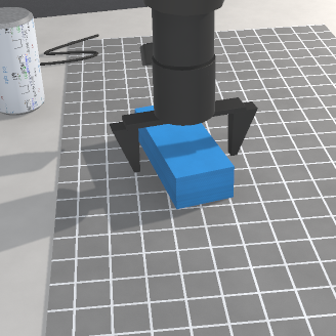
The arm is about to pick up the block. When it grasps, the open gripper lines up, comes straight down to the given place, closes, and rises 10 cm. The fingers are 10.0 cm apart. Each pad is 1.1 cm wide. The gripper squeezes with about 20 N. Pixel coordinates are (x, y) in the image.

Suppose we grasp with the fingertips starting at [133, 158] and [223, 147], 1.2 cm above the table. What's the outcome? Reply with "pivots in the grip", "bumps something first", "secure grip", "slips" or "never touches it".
secure grip
